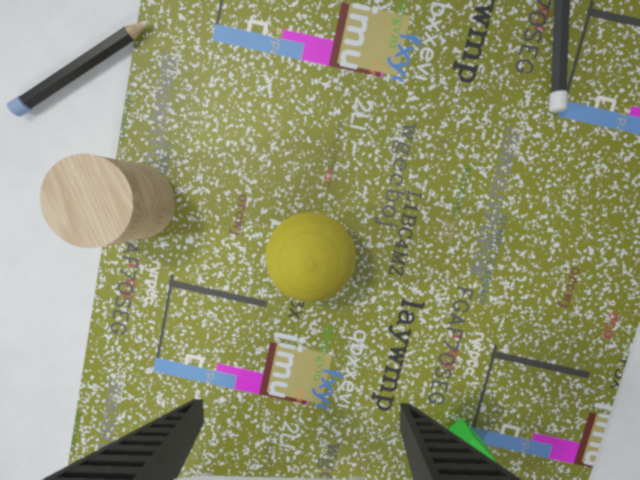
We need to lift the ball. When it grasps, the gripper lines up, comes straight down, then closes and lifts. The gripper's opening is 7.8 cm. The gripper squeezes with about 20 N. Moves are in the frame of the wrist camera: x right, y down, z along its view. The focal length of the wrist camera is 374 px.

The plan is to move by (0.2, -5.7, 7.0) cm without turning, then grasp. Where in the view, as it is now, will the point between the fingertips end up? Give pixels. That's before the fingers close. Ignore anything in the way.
(311, 260)

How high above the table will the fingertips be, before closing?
3.0 cm

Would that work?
Yes
